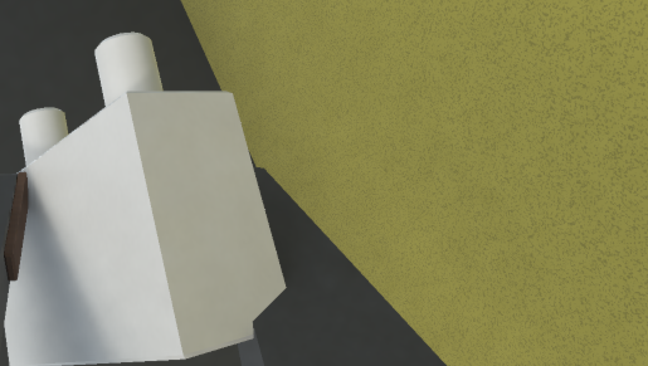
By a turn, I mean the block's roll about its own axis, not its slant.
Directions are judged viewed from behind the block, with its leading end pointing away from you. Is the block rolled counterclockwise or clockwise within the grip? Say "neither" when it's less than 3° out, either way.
clockwise
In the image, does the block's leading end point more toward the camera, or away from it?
away
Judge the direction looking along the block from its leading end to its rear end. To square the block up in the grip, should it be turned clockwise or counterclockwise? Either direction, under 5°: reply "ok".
clockwise
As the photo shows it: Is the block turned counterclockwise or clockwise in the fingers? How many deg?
30.1° clockwise
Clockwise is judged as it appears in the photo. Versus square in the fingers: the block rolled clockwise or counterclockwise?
clockwise
